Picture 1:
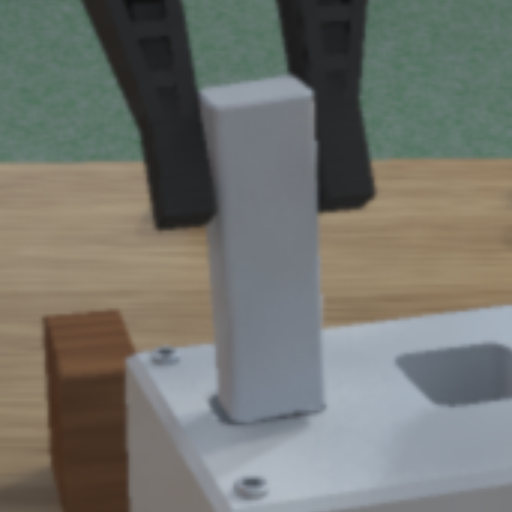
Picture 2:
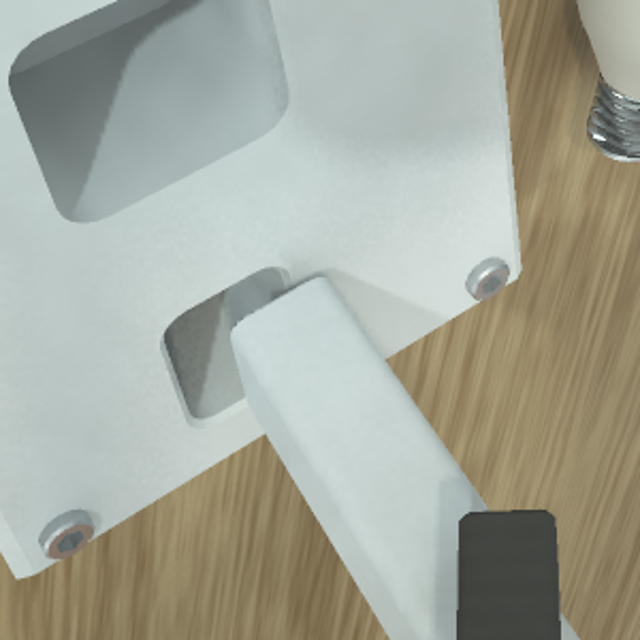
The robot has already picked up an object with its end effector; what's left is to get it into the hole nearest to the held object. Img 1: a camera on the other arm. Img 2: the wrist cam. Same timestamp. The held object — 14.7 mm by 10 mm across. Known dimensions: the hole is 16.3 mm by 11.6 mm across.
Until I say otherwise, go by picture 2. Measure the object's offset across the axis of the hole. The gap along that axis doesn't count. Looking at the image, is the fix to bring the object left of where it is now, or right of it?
The fix is to bring it left.
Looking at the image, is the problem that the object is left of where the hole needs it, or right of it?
It's right of it.
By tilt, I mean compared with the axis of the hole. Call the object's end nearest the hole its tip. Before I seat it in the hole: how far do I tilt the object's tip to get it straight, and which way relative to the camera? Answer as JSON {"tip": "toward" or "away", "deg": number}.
{"tip": "away", "deg": 3.5}
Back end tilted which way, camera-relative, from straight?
Away from the camera.
